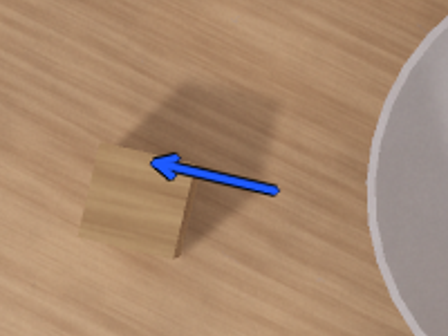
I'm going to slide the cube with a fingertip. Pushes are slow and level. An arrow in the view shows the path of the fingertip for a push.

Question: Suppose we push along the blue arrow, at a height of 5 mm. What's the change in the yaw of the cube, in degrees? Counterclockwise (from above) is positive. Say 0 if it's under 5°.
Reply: 32
